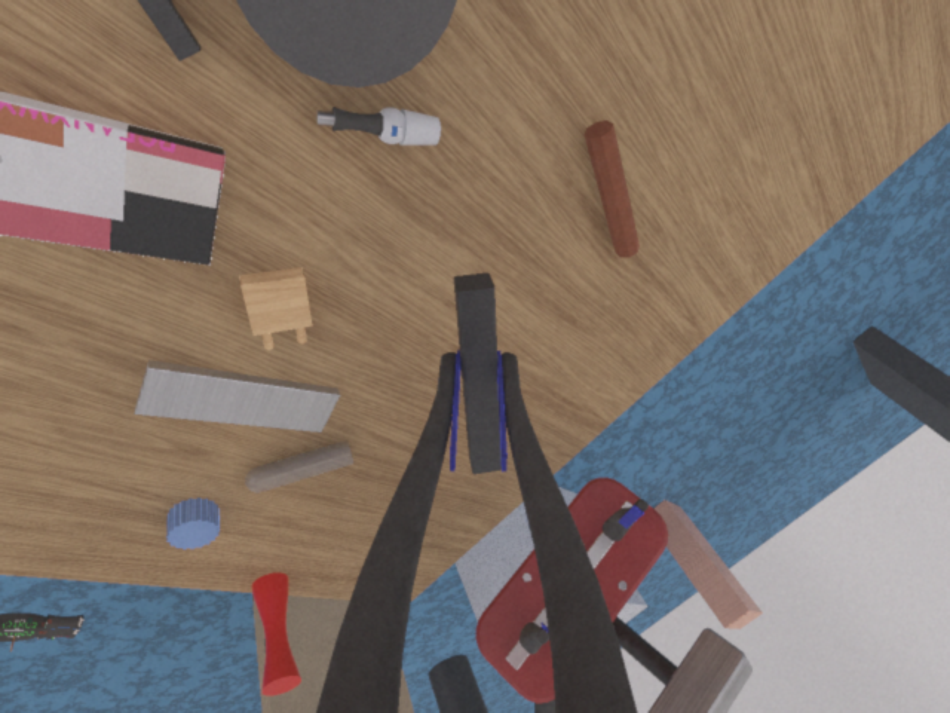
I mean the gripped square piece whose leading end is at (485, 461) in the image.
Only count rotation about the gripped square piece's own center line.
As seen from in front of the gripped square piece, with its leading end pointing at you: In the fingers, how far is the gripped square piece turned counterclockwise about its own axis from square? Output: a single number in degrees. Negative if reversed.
-9
